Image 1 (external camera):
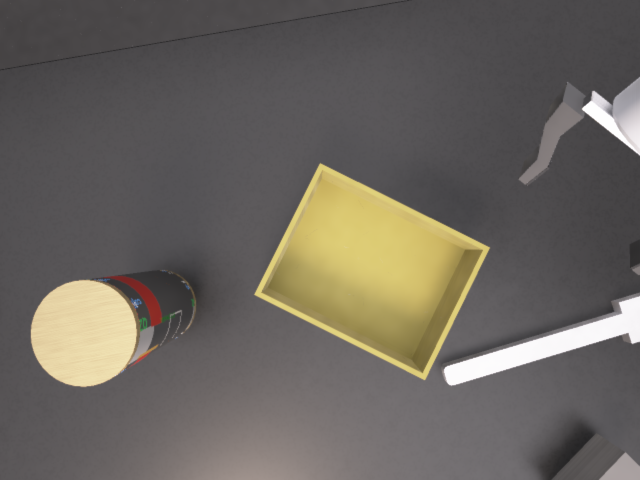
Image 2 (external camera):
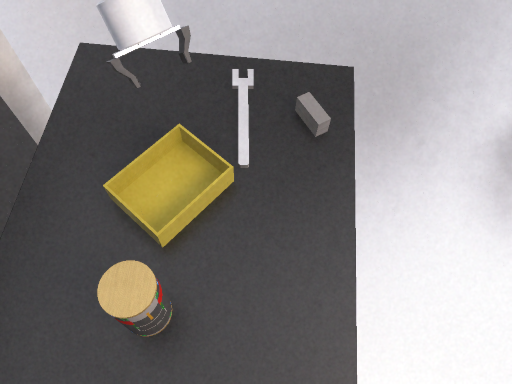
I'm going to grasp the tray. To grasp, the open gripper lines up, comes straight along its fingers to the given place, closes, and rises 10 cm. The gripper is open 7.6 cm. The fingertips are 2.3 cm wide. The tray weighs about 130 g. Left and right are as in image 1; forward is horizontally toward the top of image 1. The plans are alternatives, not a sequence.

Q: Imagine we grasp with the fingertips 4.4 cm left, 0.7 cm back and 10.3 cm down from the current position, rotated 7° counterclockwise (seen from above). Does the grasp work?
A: No

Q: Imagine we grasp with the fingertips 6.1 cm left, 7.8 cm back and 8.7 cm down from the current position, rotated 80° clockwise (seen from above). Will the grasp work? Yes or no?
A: No

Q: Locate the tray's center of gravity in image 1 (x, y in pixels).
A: (368, 269)

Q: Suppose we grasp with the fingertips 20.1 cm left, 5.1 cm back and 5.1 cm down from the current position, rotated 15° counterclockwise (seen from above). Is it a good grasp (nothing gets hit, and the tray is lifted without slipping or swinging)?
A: No.

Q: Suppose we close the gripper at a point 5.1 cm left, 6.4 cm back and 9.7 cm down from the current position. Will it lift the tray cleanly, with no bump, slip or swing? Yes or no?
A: Yes

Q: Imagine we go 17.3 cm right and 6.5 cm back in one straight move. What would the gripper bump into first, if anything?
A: Nothing
